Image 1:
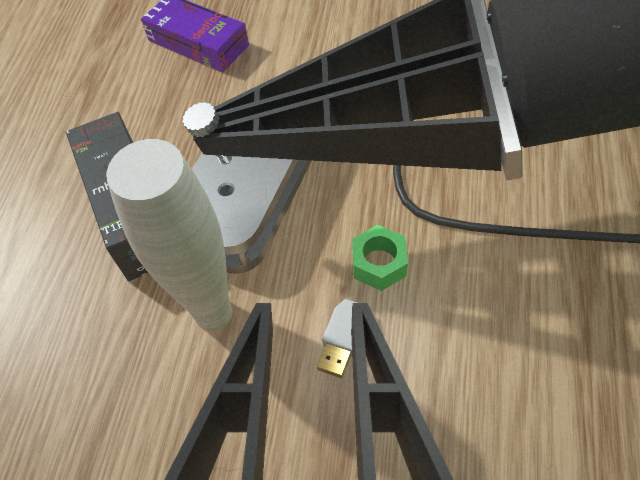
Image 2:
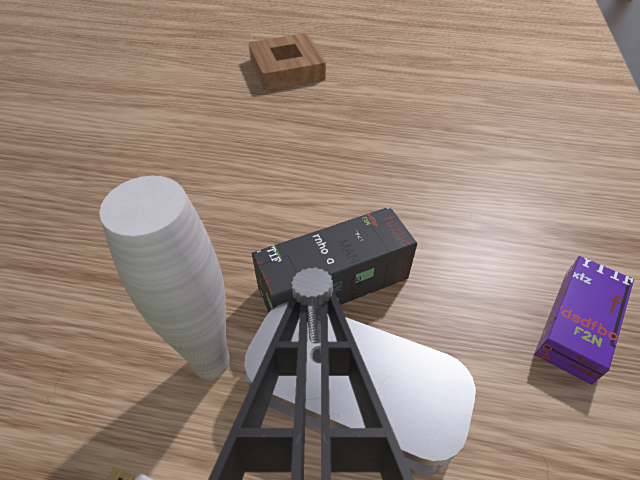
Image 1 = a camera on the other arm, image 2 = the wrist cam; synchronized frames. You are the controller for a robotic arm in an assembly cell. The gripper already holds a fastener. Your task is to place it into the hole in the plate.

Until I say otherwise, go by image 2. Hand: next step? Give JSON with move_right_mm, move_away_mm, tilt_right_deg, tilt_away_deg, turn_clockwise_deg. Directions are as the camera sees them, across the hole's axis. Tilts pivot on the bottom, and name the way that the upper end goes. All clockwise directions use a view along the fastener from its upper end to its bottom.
{"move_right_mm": 1.2, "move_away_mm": 4.6, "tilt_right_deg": 3, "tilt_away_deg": -10, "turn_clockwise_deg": 0}
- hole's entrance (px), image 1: [226, 189]
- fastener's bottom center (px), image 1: [226, 159]
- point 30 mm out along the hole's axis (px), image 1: [213, 150]
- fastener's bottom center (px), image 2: [316, 338]
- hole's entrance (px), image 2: [319, 354]
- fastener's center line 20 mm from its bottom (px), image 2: [313, 304]
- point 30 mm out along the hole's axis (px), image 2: [319, 320]
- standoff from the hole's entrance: 24.3 mm
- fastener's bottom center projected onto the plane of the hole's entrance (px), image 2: [317, 364]
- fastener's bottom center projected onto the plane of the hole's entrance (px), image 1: [235, 190]
